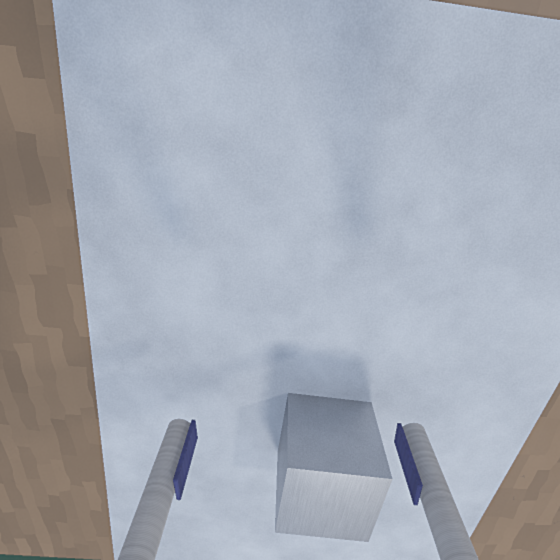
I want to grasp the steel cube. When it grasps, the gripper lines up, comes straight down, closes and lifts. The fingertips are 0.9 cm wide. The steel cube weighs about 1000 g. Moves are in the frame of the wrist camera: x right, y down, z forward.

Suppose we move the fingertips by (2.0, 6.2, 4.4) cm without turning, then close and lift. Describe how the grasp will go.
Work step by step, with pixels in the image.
Open fingertips: (258, 520) and (408, 524)
Their height above the table: 5.9 cm
Way in: clear.
Between the pads: nothing. They close 0.8 cm short of it.
Answer: The fingers miss it, and close on air.

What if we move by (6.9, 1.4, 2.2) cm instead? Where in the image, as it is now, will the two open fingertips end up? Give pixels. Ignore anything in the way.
(370, 440) and (542, 443)

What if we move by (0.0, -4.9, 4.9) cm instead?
(218, 291) and (364, 292)

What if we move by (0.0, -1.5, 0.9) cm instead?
(202, 379) and (388, 382)

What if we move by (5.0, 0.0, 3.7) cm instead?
(321, 396) and (478, 399)

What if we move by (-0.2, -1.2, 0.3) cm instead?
(192, 394) and (386, 397)

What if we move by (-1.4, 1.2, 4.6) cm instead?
(190, 416) and (337, 419)

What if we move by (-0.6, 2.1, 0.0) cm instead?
(179, 486) and (377, 490)
